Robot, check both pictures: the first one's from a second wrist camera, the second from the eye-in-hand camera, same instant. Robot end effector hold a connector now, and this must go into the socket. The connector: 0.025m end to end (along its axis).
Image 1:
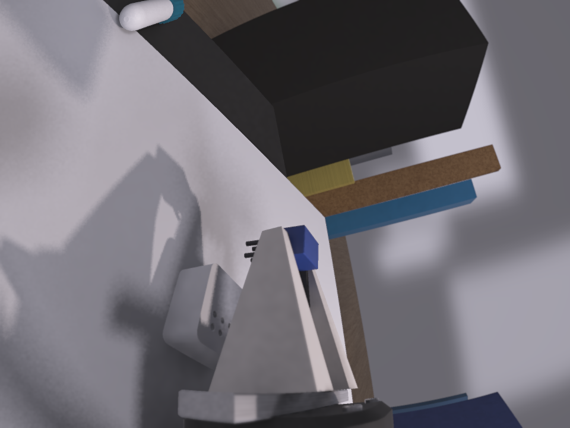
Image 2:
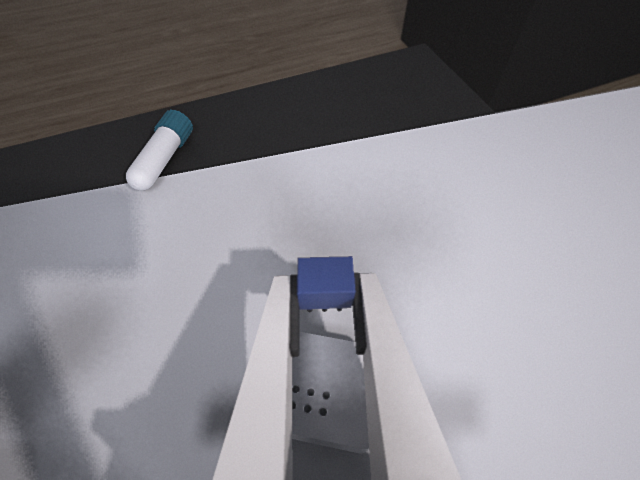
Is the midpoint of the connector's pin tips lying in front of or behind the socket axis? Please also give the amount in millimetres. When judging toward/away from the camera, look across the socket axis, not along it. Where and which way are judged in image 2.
30 mm behind

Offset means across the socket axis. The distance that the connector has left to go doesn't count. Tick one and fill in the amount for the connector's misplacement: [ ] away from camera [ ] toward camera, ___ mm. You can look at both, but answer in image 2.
Away from camera, 30 mm

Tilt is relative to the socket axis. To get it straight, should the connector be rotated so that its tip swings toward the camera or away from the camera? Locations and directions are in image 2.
Toward the camera

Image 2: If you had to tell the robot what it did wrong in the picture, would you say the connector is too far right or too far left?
I'd say it's too far right.

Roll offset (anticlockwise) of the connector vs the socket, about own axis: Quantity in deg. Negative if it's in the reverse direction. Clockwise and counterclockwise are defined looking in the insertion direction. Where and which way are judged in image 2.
13
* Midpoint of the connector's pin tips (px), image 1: (252, 254)
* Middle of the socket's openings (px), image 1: (222, 326)
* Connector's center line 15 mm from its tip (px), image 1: (286, 250)
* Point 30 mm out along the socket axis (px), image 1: (299, 317)
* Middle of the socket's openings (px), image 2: (309, 400)
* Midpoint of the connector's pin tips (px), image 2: (324, 301)
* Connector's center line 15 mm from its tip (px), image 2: (325, 286)
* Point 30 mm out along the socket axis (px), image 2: (306, 377)
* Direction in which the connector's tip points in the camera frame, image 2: [-0.01, 0.46, 0.89]
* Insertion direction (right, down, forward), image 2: [0.00, 0.55, 0.84]
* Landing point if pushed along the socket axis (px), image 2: (324, 312)
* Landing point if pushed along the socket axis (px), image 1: (233, 258)

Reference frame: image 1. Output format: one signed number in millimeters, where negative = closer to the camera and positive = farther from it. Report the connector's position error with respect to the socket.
17

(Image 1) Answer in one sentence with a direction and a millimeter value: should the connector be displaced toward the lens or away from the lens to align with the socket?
It should be displaced 17 mm toward the lens.
